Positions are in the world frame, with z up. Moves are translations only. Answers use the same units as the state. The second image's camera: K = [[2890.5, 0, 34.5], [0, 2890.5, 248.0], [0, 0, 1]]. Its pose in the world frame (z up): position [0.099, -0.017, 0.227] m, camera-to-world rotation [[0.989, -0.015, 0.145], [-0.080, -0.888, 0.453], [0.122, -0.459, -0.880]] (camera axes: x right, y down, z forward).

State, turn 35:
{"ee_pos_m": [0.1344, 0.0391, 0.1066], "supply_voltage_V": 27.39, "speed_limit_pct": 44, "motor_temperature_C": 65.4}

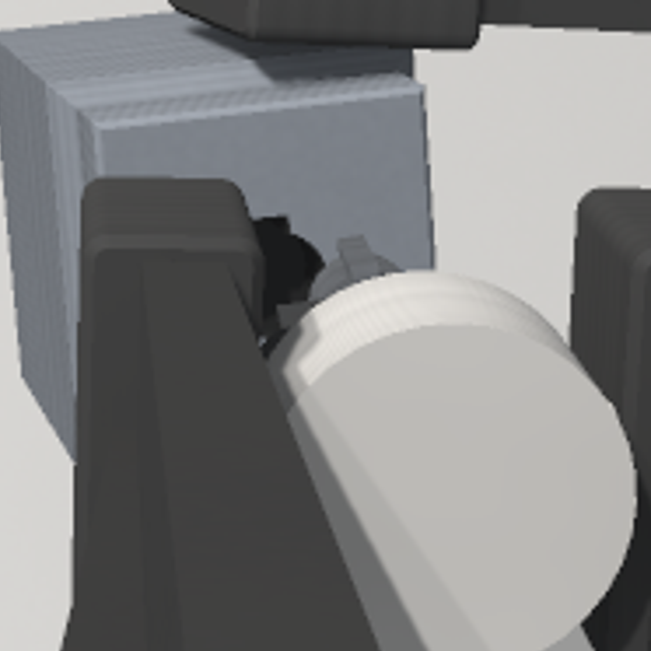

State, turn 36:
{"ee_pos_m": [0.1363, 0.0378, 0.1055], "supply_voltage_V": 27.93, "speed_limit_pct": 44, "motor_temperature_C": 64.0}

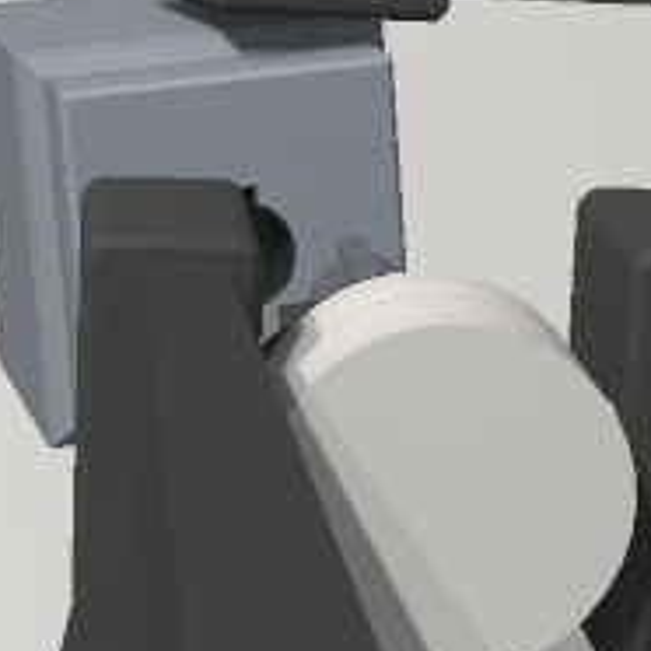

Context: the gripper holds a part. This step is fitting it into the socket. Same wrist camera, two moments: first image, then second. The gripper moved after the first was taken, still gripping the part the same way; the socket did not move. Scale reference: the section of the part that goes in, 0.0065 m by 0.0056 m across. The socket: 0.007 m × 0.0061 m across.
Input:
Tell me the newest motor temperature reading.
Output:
64.0 C
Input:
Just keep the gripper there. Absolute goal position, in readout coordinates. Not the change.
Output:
[0.1363, 0.0378, 0.1055]
